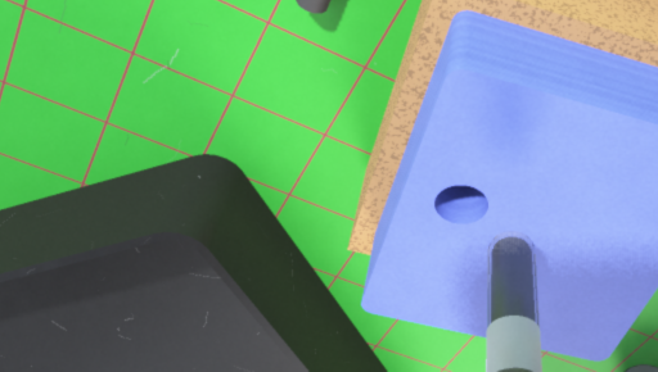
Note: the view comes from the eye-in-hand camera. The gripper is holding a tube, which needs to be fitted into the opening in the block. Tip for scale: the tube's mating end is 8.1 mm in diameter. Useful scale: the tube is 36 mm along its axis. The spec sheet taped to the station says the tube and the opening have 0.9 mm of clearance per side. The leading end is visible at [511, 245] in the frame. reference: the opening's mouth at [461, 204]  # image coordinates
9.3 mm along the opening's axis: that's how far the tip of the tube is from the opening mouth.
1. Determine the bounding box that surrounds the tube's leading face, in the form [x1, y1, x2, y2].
[490, 230, 532, 259]
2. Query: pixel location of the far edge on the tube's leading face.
[510, 259]
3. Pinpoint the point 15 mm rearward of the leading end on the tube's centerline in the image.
[513, 319]
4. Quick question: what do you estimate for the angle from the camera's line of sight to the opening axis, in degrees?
45
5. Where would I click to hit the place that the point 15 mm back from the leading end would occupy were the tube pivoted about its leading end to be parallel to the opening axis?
[511, 319]
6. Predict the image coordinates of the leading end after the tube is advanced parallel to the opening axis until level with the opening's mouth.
[511, 206]
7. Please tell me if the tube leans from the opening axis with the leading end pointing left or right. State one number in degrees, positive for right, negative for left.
-1
